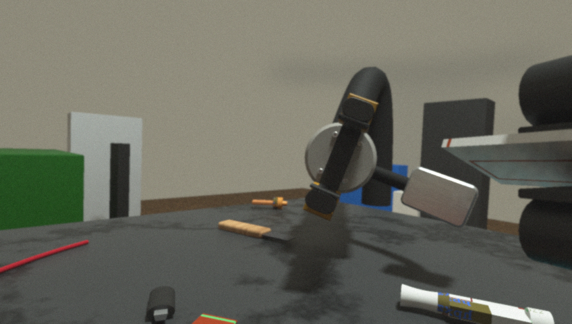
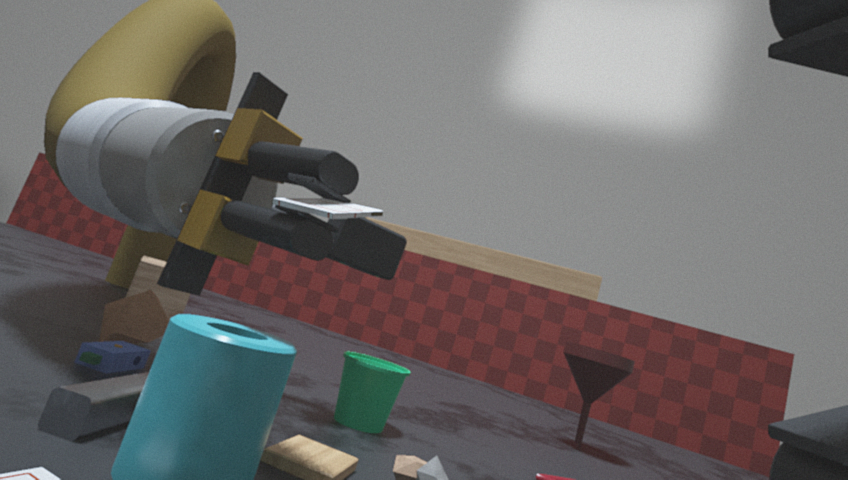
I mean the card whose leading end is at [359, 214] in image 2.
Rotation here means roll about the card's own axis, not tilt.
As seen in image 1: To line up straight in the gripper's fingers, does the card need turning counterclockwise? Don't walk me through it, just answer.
yes
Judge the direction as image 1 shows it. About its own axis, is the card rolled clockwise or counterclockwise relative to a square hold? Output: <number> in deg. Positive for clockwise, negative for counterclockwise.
23
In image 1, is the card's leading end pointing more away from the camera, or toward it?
away
